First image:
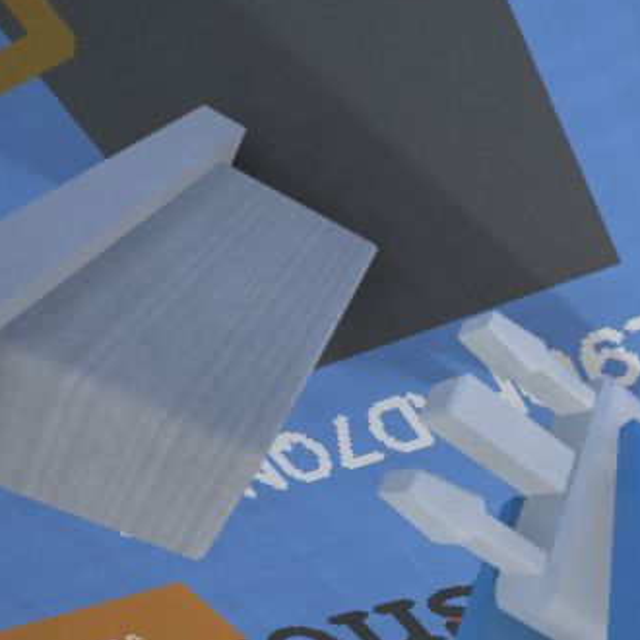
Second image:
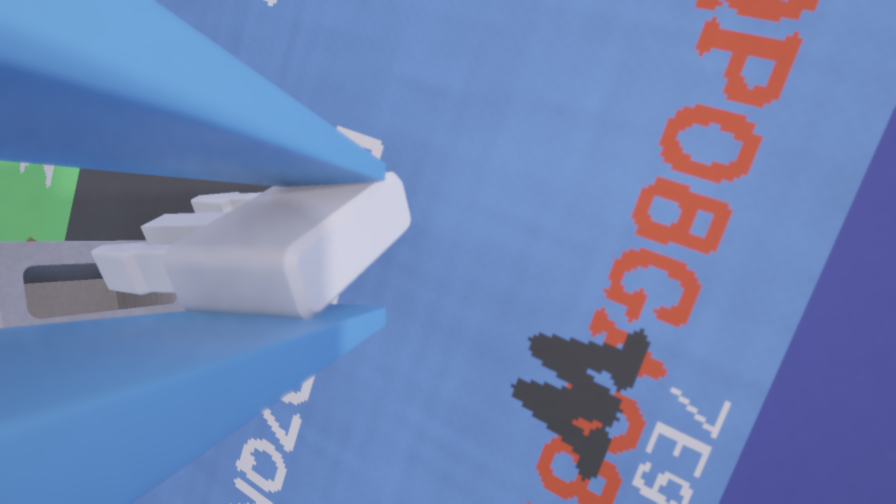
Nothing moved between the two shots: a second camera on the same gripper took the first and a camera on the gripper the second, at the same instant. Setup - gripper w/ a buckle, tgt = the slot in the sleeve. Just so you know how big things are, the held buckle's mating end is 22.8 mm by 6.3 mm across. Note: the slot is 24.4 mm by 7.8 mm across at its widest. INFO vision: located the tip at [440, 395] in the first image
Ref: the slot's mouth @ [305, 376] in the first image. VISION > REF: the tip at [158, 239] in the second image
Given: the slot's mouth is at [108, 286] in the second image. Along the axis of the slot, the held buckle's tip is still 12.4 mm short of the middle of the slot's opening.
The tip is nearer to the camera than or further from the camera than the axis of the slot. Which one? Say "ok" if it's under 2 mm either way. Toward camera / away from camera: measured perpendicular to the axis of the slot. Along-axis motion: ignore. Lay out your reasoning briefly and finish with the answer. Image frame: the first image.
The first image: tip at [440, 395], slot at [305, 376]
The second image: tip at [158, 239], slot at [108, 286]
Let g be the gap along the axis, d the offset away from the first image's camera, and s the offset downward in the first image
s ≈ -4.0 mm
In the first image it looks 12.5 mm out along the axis: 1.0 g - 0.03 d = 12.5
In the second image it looks -4.6 mm across the axis (down is positive): 0.84 d + 0.55 s = -4.6
Solving: g = 12.4 mm, d = -2.9 mm
=> nearer

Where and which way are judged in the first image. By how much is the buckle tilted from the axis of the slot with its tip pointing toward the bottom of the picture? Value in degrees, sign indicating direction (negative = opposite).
-8

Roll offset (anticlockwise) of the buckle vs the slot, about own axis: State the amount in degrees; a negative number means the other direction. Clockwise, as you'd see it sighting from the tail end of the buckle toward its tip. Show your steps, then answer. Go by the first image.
Across its tip, its midline runs from [391, 493] to [479, 315]
Matched to the slot, that would run from [421, 479] to [454, 331]
So it's rolled about 26° anticlockwise
=> 26

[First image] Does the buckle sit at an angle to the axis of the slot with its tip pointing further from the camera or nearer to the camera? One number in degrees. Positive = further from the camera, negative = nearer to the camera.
-10

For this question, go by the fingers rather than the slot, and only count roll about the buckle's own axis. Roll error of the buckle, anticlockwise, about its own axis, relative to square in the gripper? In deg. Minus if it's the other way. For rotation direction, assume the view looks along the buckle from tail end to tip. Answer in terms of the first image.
26

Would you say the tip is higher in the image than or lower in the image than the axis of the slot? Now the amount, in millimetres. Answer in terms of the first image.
higher, 4.0 mm
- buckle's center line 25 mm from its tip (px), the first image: [602, 512]
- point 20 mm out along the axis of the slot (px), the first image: [479, 458]
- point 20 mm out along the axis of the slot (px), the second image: [194, 260]
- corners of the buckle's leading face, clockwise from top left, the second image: [90, 251], [200, 194], [213, 229], [109, 291]
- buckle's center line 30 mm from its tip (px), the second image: [318, 238]
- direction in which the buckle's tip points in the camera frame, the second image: [-0.90, 0.00, 0.43]
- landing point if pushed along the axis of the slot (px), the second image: [108, 256]
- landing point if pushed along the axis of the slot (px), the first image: [327, 339]
